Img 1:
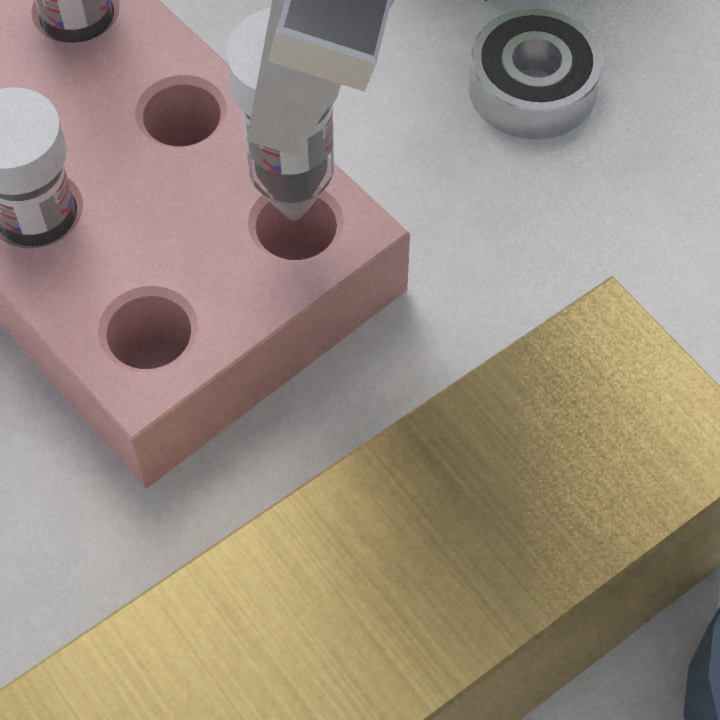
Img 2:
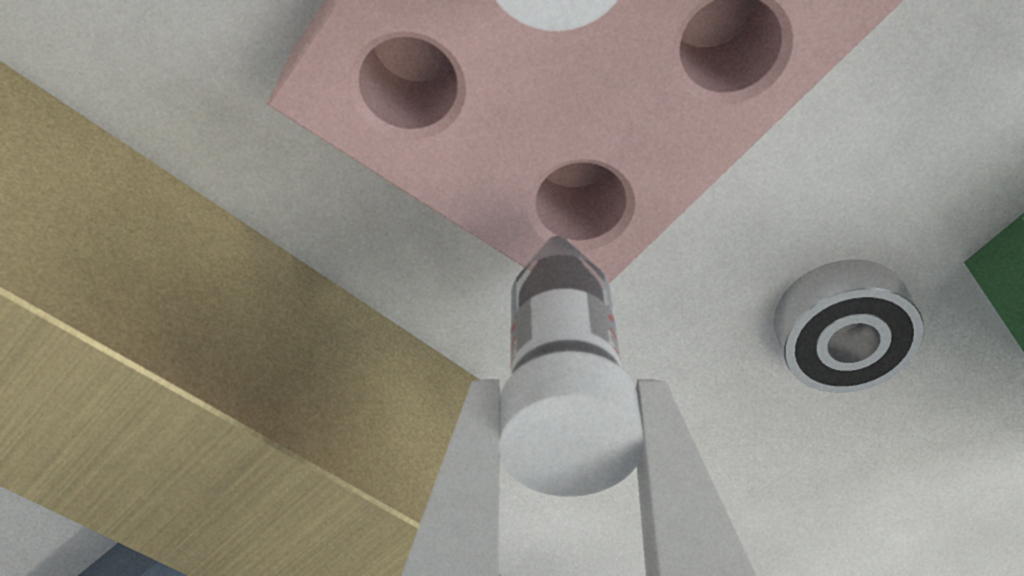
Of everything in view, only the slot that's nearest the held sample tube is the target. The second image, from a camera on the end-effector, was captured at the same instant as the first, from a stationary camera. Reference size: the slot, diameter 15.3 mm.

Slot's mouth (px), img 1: (295, 221)
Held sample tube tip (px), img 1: (294, 211)
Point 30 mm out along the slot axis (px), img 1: (289, 122)
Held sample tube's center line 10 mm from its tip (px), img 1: (292, 178)
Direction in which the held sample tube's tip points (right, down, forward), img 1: [0.00, 0.48, 0.87]
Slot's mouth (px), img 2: (581, 206)
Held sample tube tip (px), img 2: (557, 245)
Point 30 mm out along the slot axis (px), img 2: (593, 319)
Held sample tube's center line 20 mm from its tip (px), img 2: (562, 324)
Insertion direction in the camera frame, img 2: [0.00, -0.60, 0.80]
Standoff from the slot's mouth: 9.9 mm
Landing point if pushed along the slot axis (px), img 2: (554, 212)
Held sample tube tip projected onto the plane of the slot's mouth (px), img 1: (296, 242)

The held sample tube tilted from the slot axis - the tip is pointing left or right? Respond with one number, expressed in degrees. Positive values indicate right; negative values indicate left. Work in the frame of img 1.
0

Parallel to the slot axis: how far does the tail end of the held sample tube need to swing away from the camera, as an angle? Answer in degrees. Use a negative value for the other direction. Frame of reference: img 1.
0

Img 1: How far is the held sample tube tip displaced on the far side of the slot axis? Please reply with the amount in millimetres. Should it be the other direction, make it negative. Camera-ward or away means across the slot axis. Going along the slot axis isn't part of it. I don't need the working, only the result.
-4.5

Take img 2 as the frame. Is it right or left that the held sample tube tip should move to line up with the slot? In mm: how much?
4.5 mm right
